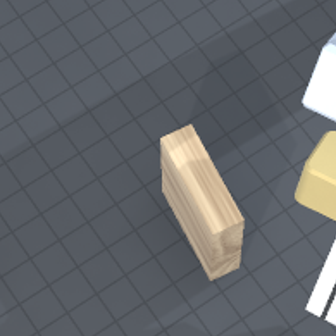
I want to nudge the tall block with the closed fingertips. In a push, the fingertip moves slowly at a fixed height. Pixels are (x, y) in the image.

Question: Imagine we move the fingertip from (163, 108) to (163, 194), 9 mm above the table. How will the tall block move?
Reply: It slides, and turns counterclockwise by about 20° (seen from above).
